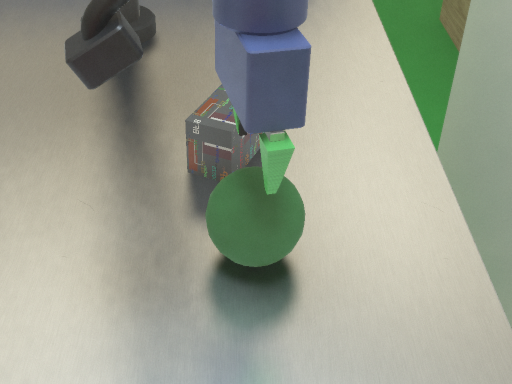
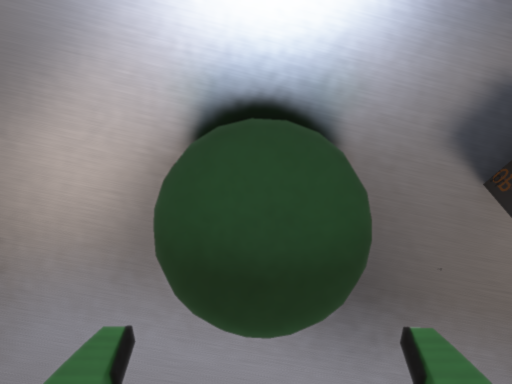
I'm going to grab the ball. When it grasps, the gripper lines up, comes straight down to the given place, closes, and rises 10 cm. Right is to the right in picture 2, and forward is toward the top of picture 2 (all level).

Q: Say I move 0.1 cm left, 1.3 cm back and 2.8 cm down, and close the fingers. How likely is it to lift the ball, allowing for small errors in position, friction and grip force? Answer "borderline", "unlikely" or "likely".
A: borderline
